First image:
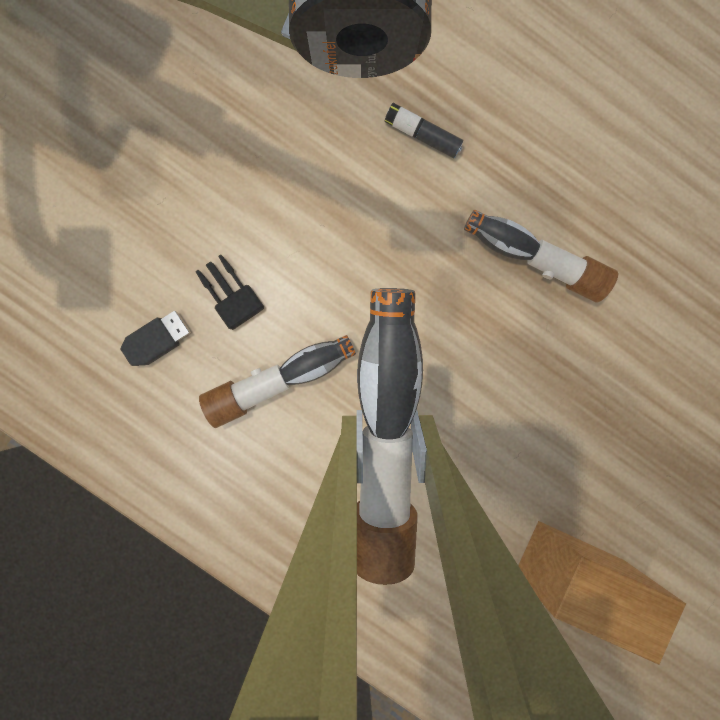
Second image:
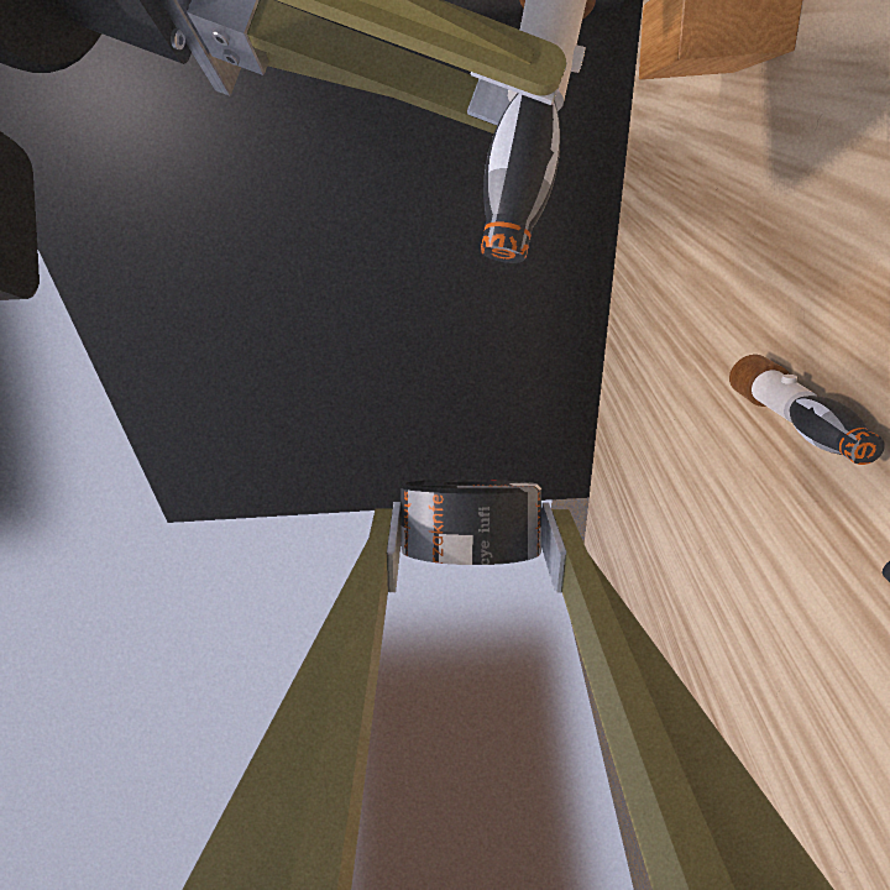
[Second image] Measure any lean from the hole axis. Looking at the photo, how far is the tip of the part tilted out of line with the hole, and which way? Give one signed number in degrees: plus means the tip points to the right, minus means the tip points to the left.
-11°
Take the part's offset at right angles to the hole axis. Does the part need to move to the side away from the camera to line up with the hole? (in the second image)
No
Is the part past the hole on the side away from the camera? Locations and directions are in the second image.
Yes
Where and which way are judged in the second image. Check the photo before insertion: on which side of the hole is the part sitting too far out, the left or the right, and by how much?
The right, 8 mm
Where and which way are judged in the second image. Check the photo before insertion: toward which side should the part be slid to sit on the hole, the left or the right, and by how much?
The left, 8 mm
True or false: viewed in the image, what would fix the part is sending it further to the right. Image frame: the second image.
False
